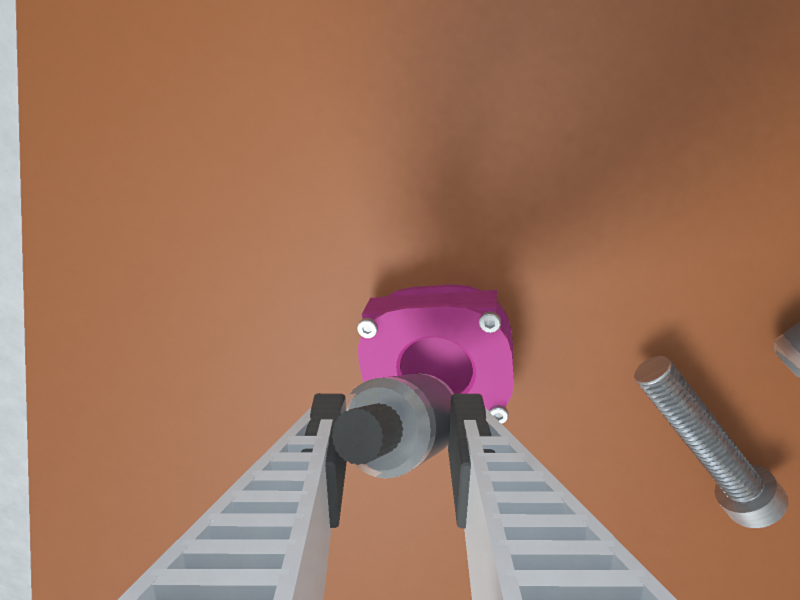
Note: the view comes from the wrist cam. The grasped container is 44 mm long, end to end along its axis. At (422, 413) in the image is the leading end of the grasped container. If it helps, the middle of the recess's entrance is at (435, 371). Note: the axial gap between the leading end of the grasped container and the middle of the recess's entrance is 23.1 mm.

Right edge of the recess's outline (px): (471, 379)
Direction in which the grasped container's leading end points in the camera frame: [0.34, 0.10, 0.94]
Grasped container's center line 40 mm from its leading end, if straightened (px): (395, 534)
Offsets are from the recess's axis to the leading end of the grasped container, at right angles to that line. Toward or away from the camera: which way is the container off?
Toward the camera
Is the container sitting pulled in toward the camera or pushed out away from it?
Pulled in toward the camera, 1.3 mm.
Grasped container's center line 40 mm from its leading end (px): (365, 433)
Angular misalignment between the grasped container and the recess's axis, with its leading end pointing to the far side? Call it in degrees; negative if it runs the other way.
29
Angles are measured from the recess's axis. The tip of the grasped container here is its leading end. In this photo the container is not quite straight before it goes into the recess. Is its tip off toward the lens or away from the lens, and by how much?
Away from the lens, 29°
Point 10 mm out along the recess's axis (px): (431, 389)
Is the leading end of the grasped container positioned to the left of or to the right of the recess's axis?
Left
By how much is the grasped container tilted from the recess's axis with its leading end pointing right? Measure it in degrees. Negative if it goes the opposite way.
15
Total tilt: 33°
